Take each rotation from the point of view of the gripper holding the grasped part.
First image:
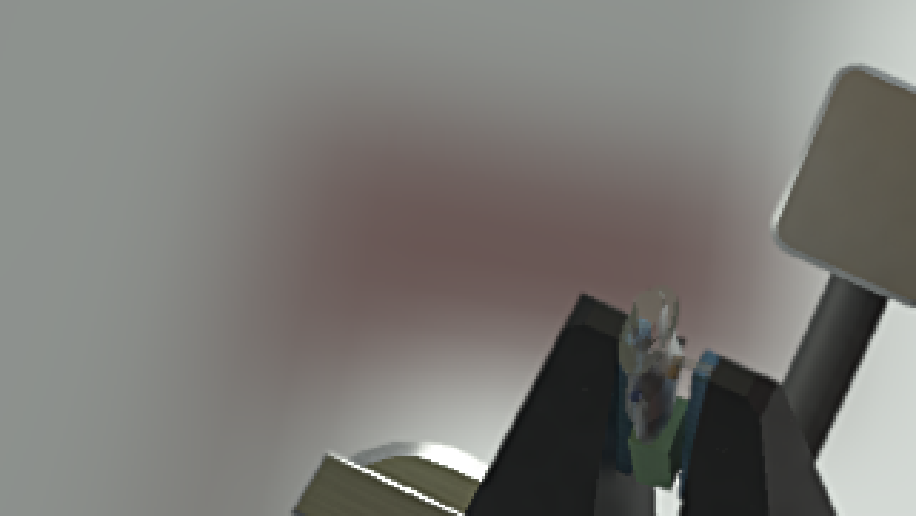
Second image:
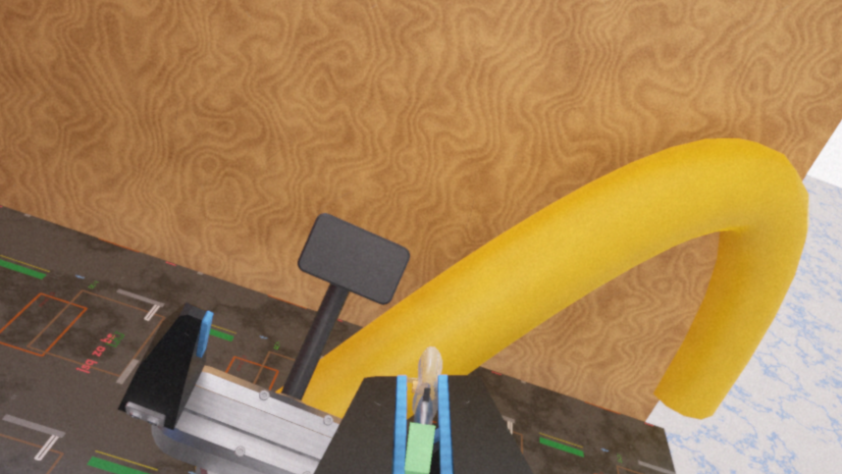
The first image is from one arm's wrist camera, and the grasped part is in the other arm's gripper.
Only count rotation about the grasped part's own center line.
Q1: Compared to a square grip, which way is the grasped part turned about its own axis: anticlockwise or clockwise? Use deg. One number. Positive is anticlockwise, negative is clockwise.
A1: -6
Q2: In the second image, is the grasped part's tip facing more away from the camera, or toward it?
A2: away
